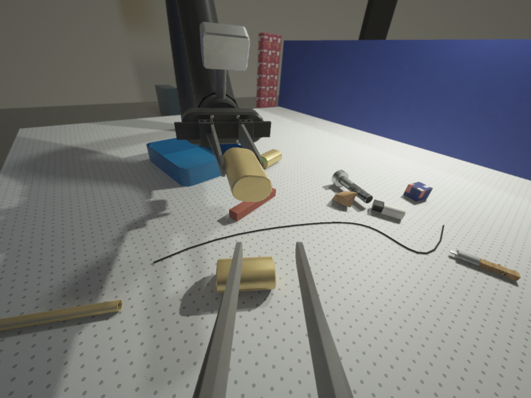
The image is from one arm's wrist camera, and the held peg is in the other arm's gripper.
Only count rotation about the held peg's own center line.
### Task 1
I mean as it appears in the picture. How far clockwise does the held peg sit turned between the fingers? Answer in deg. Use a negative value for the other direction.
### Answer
10
